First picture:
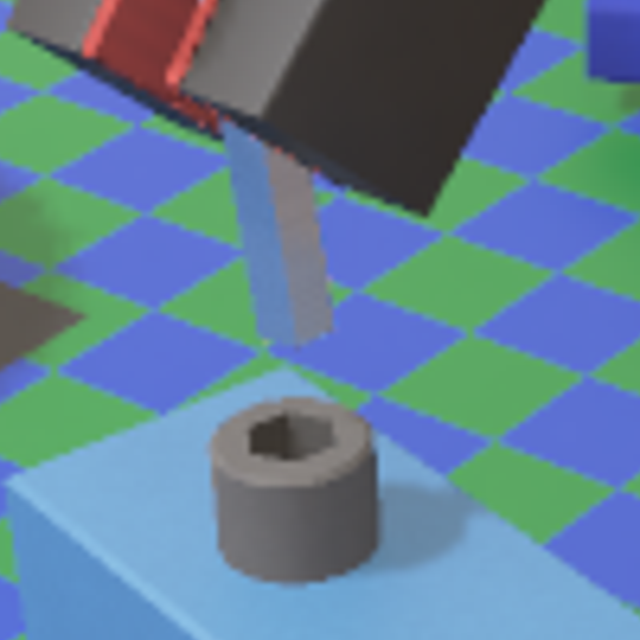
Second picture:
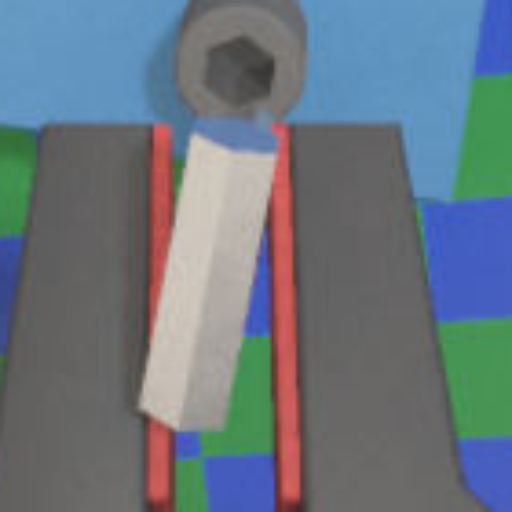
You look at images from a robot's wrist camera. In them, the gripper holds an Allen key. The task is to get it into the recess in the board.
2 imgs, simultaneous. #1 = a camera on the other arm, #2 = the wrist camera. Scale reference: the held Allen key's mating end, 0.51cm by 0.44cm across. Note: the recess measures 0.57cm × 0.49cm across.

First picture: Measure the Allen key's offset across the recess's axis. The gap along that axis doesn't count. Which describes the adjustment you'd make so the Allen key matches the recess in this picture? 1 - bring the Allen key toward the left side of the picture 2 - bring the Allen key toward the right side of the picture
1
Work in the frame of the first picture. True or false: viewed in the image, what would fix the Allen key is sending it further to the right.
False
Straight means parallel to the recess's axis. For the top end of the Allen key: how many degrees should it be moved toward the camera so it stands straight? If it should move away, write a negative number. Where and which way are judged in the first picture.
-7°
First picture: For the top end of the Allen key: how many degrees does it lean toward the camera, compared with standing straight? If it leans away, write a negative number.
+7°
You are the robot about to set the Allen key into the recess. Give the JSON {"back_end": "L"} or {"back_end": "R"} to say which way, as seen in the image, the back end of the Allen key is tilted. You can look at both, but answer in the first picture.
{"back_end": "L"}
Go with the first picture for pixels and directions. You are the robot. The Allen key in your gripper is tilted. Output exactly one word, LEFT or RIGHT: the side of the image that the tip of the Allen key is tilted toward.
RIGHT
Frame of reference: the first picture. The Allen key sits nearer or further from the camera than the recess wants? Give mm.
Further, 2.2 mm.
